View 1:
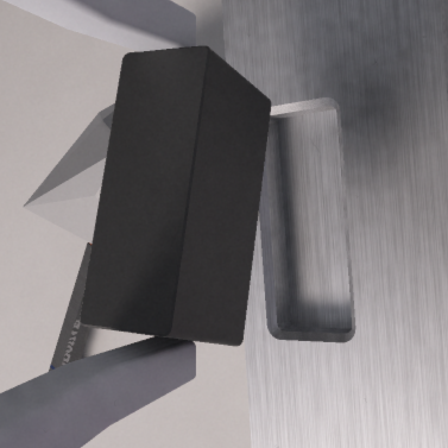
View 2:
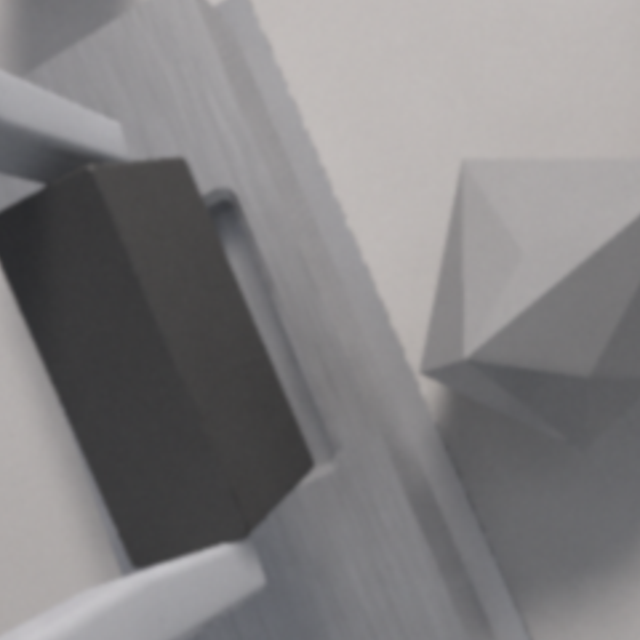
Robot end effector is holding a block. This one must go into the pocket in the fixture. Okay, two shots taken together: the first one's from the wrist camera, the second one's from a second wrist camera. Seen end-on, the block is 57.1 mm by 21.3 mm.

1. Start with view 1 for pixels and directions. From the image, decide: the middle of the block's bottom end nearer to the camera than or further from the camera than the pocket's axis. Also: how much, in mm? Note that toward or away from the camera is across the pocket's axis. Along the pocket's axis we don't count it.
further, 5 mm
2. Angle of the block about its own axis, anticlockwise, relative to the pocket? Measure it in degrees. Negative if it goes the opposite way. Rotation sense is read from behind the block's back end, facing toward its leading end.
-4.3
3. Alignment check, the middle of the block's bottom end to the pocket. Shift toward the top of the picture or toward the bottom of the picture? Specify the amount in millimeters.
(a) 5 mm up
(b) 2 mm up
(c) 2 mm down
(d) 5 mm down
c
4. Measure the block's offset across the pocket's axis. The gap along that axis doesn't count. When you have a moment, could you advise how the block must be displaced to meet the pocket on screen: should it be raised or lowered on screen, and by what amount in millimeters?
Lowered, 2 mm
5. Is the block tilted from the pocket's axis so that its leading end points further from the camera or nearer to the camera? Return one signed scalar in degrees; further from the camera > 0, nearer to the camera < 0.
9.0
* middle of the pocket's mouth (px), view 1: [302, 221]
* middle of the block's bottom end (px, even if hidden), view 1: [217, 217]
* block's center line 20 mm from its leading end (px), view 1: [172, 196]
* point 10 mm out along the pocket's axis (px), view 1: [281, 222]
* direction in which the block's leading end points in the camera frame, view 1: [0.46, 0.24, 0.86]
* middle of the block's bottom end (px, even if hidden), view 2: [199, 334]
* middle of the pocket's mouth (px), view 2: [230, 345]
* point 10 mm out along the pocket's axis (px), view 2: [212, 342]
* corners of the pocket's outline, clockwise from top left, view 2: [134, 242], [225, 193], [336, 458], [236, 501]
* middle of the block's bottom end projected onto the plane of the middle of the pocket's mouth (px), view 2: [257, 346]
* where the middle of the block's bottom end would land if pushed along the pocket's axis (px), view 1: [285, 213]
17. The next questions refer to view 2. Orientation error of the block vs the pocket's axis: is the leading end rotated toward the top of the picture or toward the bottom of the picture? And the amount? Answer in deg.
up, 16.3°
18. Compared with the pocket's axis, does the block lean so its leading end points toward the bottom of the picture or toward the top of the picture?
up
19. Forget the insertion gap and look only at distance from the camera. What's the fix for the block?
Move it away from the camera.
